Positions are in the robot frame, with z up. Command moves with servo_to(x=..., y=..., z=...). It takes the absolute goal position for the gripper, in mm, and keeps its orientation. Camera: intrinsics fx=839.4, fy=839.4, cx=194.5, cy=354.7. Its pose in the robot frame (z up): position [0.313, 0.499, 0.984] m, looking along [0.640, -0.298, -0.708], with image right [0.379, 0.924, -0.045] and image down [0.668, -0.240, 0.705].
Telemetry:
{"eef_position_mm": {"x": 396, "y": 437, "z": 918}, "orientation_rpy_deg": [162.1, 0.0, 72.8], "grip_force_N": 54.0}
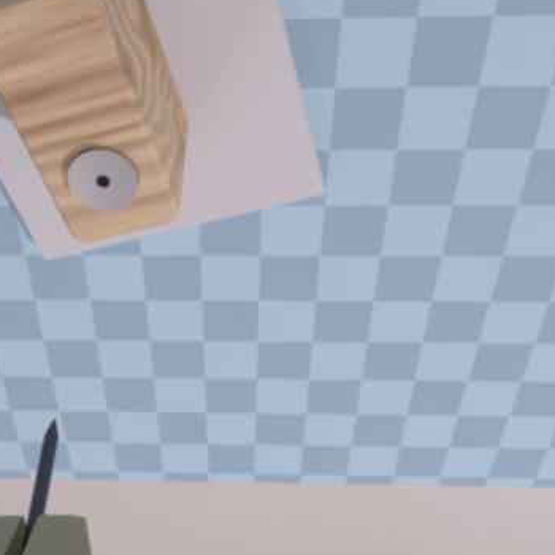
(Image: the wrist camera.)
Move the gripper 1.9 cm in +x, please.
servo_to(x=415, y=437, z=918)
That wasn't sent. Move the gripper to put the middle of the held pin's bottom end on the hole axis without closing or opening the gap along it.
servo_to(x=397, y=435, z=918)
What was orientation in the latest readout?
[162.1, 0.0, 72.8]
